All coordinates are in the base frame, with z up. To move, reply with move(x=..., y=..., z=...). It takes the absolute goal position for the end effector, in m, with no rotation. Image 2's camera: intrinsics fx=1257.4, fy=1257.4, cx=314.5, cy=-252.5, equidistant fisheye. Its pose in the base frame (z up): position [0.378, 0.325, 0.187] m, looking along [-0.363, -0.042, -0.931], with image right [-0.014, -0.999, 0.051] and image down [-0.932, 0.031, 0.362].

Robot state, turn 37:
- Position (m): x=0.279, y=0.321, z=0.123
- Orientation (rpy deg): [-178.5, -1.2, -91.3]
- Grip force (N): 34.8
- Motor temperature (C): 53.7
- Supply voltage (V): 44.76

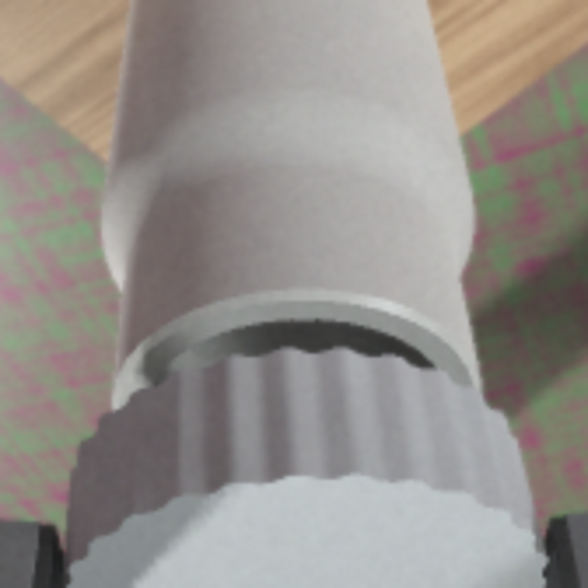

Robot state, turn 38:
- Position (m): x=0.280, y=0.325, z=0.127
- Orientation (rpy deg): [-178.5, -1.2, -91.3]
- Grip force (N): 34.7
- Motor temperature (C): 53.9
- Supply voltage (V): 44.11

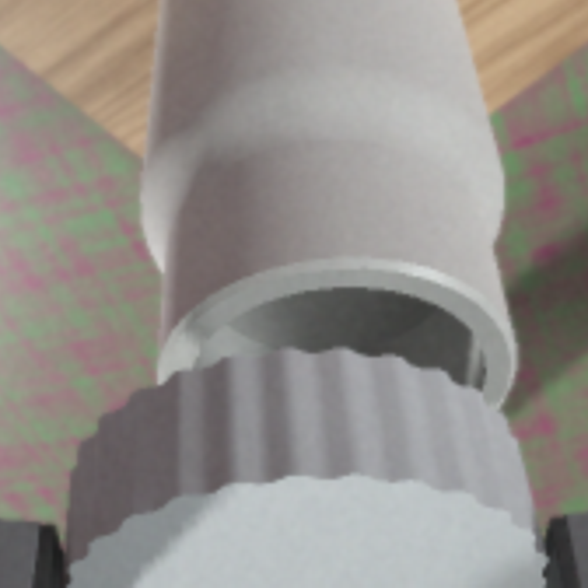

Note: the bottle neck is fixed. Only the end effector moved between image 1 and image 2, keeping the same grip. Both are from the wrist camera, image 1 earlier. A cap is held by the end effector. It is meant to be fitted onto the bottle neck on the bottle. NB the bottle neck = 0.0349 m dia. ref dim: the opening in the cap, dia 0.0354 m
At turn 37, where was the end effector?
x=0.279, y=0.321, z=0.123

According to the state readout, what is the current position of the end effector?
x=0.280, y=0.325, z=0.127

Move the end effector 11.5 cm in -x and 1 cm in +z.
move(x=0.165, y=0.325, z=0.137)
